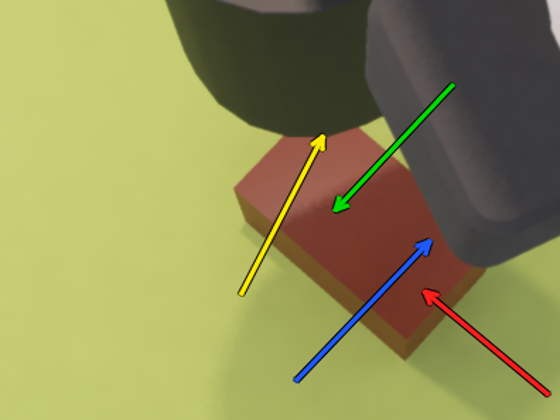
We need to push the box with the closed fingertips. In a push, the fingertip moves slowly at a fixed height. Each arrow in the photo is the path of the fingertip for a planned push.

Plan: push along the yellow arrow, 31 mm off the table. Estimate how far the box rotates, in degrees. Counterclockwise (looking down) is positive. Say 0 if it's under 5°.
-51
